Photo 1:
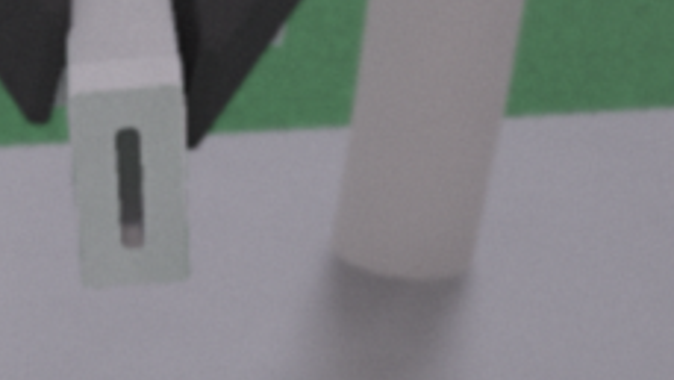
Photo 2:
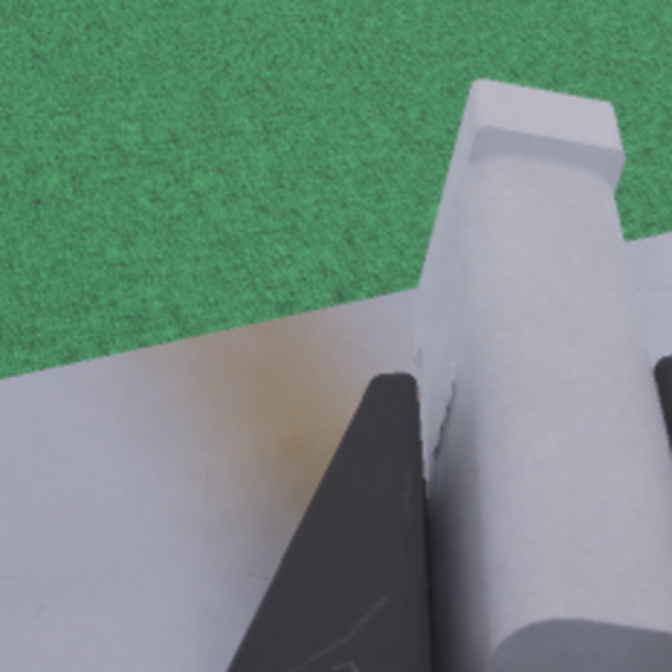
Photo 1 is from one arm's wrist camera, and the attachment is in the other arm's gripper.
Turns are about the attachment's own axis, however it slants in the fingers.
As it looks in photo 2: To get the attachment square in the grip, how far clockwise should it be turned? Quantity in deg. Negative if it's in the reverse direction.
-16
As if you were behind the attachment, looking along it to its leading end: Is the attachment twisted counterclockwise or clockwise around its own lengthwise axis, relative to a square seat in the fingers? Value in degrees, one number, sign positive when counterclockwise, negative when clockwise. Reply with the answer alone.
-16
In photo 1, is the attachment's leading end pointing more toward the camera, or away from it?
toward
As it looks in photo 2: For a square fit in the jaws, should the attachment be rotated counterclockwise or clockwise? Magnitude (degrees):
16 degrees counterclockwise
